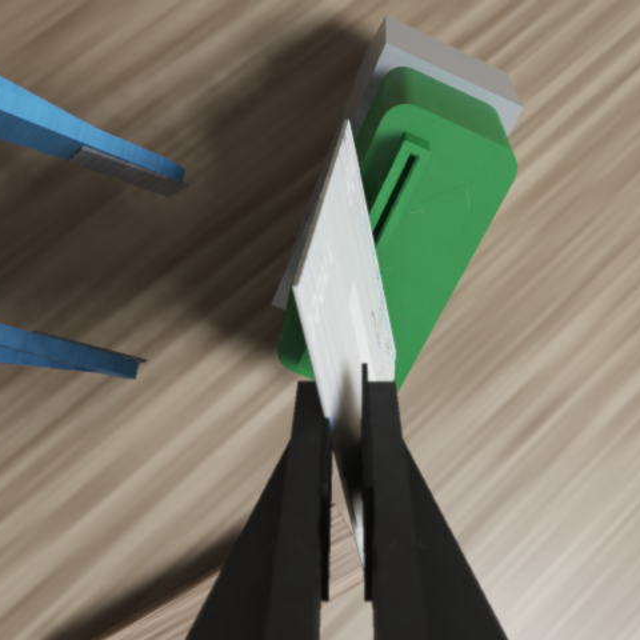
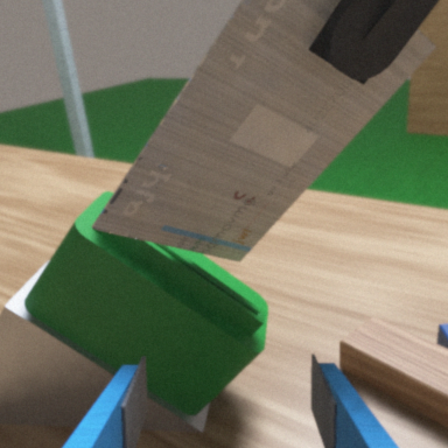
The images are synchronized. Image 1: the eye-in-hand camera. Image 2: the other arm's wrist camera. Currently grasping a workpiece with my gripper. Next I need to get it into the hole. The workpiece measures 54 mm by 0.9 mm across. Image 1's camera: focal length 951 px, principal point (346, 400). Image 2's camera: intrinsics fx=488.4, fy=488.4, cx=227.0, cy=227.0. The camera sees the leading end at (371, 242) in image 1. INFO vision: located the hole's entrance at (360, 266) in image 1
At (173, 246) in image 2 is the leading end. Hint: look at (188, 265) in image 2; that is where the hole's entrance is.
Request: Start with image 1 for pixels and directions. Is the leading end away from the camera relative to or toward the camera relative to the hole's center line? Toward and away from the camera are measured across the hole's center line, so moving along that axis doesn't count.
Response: toward
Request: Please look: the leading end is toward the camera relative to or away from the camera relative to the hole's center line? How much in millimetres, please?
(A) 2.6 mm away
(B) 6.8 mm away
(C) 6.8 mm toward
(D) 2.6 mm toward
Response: C
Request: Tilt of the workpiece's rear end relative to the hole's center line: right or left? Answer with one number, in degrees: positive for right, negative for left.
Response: -3
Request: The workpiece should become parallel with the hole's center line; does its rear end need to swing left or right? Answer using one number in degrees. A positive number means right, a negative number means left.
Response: +3
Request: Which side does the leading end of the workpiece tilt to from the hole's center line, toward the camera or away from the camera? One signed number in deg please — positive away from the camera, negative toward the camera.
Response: +1
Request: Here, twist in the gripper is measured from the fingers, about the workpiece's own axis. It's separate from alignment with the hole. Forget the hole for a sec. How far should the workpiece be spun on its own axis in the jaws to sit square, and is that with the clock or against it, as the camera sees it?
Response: 12 degrees with the clock
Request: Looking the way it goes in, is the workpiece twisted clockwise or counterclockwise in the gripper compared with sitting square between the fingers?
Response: It's twisted counterclockwise in the gripper.
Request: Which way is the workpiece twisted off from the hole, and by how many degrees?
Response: Counterclockwise, 35°
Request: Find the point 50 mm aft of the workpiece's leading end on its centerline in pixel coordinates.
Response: (356, 346)
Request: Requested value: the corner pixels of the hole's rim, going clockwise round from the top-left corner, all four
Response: (408, 158), (415, 161), (317, 362), (311, 359)
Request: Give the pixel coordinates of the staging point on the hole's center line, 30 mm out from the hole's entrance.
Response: (357, 327)
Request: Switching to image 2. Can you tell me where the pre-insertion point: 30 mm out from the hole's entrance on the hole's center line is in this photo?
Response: (247, 194)
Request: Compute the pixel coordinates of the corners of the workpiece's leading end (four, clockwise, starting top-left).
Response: (95, 228), (235, 260), (236, 262), (96, 230)
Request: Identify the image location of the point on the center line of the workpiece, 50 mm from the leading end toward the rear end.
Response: (276, 118)
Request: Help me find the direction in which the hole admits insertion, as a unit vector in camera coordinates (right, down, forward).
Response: [-0.58, 0.70, 0.41]
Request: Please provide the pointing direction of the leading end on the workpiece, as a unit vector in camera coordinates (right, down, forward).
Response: [-0.58, 0.68, 0.46]
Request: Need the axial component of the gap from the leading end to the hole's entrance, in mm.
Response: 2.4 mm
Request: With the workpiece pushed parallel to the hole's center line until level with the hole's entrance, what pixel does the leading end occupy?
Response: (169, 252)
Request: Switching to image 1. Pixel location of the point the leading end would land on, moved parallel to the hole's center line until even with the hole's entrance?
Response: (371, 238)
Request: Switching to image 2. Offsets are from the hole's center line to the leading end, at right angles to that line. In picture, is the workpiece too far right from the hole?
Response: No
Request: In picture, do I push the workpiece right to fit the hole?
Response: Yes
